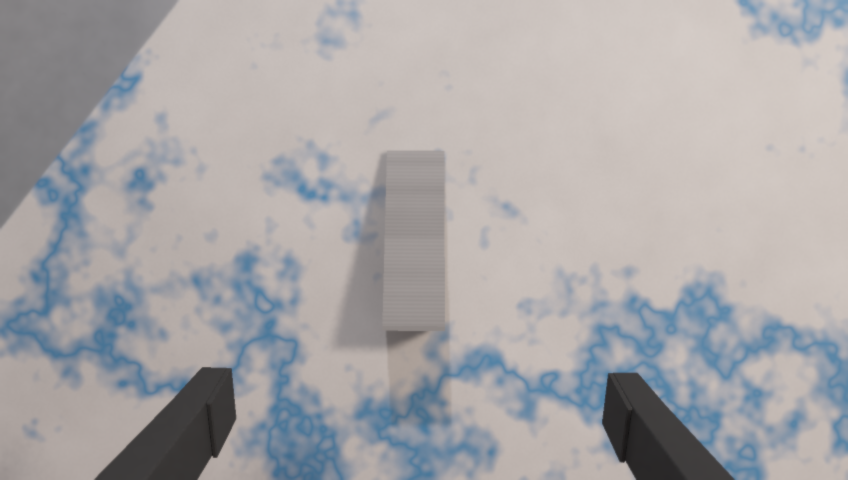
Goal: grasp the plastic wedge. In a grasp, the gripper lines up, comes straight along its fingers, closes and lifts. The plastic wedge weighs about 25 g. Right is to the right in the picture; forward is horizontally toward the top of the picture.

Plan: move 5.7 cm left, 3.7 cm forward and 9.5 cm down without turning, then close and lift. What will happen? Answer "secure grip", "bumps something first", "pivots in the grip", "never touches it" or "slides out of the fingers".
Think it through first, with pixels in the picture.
Open fingertips: [170, 261] and [410, 264]
Their height above the table: 1.0 cm
Way in: a finger hits the plastic wedge at [429, 294].
Answer: bumps something first
